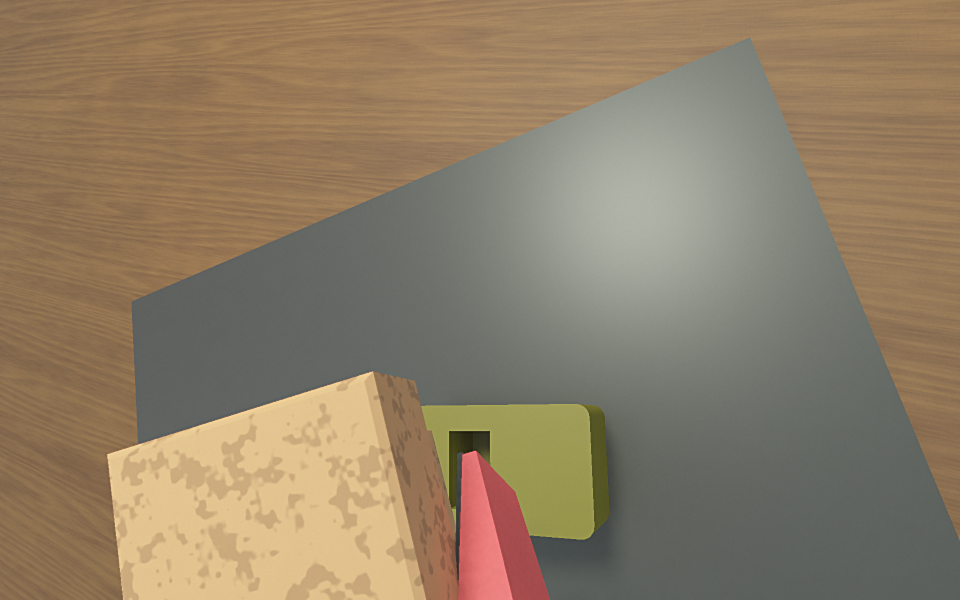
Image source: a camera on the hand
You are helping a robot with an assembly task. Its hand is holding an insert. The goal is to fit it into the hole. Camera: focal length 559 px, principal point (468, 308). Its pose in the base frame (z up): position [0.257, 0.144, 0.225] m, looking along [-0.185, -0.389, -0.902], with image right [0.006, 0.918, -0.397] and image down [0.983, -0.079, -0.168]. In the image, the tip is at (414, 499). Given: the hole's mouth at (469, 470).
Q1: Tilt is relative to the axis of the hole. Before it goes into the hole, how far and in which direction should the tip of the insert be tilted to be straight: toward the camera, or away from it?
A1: 12° toward the camera
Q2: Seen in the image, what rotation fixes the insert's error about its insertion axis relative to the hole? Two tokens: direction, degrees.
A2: clockwise 16
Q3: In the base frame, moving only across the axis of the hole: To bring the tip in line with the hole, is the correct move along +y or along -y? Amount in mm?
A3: 20.3 mm -y
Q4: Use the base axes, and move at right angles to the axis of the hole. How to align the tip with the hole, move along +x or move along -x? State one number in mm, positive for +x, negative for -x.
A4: +1.3
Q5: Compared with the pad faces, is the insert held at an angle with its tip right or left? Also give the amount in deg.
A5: 12 degrees left
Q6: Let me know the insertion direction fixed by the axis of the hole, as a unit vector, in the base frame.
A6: [0.00, 0.00, -1.00]
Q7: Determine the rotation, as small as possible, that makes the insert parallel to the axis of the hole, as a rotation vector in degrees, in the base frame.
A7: [12, 1, 0]
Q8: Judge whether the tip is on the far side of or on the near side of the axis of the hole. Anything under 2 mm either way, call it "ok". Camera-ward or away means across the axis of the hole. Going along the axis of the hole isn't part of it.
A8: Near side
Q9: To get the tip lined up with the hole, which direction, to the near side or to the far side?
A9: Far side
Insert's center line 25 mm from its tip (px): (374, 518)
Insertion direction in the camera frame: [0.40, 0.17, 0.90]
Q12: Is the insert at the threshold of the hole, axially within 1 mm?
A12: No
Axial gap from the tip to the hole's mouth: 78.7 mm
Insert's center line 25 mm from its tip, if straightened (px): (349, 518)
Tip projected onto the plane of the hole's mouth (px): (521, 468)
